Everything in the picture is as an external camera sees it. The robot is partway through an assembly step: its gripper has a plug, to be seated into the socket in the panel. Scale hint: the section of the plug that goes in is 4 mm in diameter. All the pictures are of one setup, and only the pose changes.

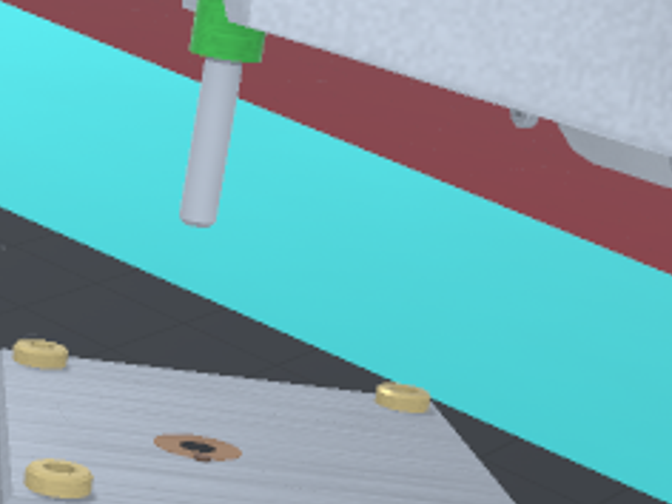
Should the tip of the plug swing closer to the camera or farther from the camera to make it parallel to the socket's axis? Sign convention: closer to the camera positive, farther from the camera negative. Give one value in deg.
1

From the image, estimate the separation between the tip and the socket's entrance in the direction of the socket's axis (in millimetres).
24.8

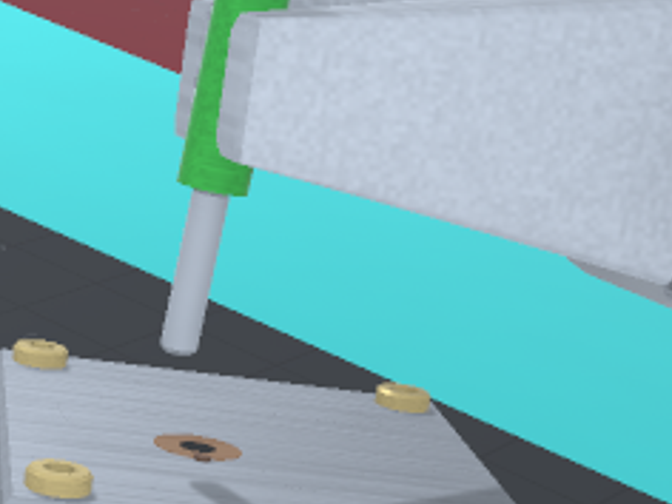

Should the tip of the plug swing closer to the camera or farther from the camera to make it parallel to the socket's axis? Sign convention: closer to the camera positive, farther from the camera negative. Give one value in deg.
-1

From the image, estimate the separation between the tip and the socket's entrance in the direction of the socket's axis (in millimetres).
11.4

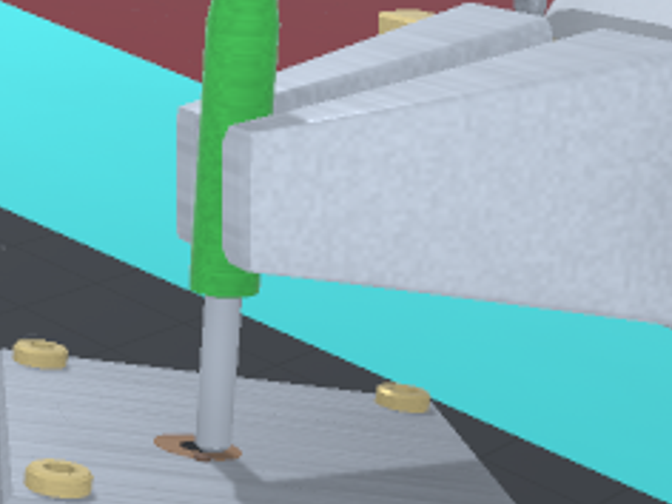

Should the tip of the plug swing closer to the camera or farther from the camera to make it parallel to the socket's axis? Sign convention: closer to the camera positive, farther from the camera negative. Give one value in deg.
2

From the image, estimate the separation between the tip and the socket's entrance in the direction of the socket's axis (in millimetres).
0.3

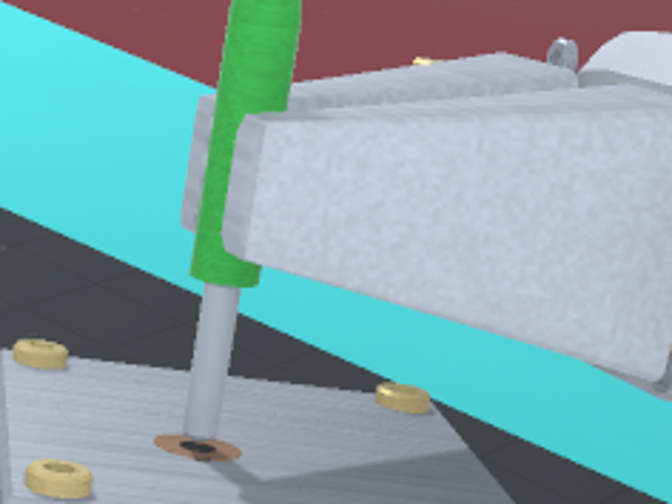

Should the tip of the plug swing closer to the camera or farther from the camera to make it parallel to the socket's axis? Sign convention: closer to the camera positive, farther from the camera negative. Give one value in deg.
0

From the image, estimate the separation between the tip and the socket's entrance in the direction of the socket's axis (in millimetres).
1.1

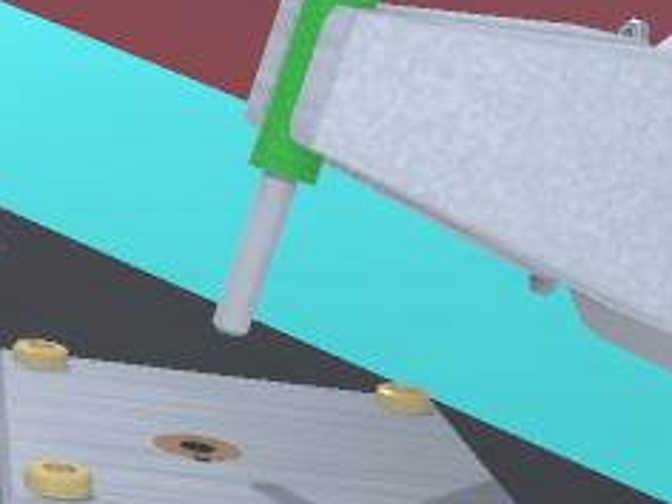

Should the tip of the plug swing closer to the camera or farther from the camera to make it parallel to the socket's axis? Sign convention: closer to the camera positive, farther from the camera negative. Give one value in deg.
-4

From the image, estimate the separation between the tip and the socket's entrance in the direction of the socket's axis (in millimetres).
13.4

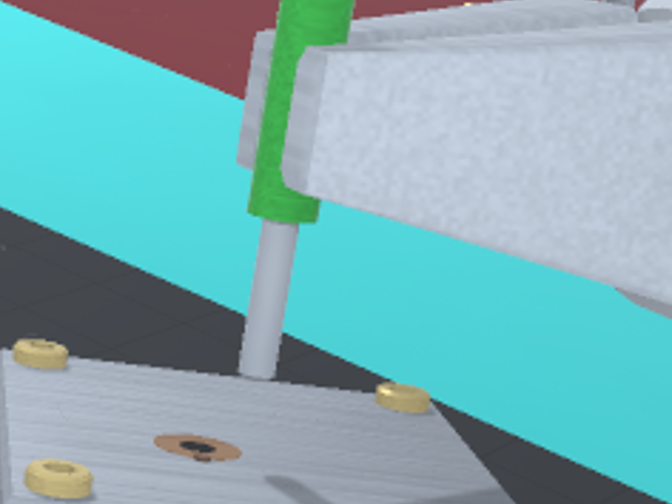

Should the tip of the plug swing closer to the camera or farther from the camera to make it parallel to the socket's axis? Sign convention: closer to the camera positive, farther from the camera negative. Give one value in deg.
0

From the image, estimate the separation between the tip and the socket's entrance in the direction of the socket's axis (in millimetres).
8.8

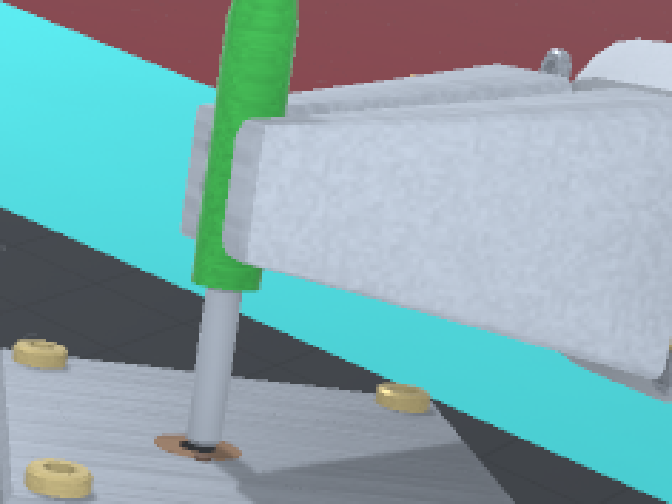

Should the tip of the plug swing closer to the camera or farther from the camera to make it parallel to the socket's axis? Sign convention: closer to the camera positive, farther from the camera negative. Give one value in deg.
-2

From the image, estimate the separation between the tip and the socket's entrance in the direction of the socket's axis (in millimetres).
0.2
